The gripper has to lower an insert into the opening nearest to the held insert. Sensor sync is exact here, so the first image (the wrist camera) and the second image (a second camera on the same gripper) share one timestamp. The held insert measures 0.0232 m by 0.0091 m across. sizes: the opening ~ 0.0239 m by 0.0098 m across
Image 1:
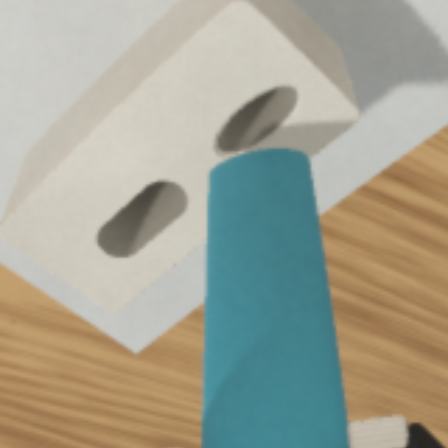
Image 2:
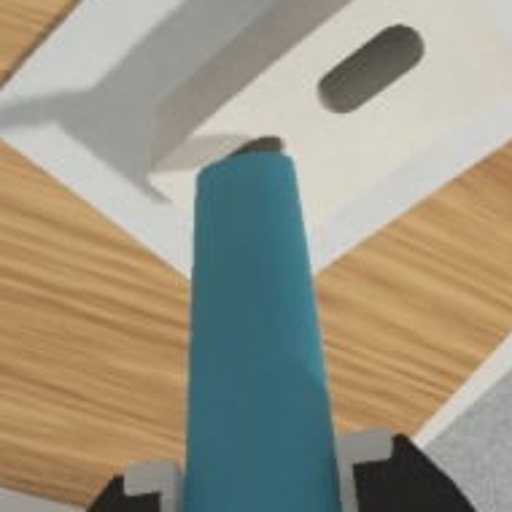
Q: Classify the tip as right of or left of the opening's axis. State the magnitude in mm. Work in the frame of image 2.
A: 0 mm
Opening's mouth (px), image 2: [243, 169]
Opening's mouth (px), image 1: [257, 122]
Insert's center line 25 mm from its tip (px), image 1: [262, 228]
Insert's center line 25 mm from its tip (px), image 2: [247, 227]
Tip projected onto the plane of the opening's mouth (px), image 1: [257, 144]
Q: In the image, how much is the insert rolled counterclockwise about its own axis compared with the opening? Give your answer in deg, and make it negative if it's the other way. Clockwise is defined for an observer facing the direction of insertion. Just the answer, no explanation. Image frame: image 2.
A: -31
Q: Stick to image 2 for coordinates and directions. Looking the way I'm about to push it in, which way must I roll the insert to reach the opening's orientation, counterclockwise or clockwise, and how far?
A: Counterclockwise, 31°.
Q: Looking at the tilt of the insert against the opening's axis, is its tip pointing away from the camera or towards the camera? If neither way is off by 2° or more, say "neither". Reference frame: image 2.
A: neither
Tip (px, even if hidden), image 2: [244, 168]
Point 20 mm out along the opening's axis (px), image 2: [245, 212]
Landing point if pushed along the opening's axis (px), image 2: [243, 148]
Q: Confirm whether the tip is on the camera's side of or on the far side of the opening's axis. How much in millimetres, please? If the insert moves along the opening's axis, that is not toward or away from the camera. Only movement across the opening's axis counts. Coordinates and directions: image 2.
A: 6 mm to the camera's side
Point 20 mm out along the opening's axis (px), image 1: [260, 165]
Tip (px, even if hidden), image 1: [258, 165]
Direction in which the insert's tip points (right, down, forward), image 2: [0.00, -0.77, 0.63]
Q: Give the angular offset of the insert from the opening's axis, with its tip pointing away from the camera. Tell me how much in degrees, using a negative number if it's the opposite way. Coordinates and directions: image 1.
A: 0
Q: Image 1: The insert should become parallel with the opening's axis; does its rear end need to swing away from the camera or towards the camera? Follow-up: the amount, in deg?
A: 0°
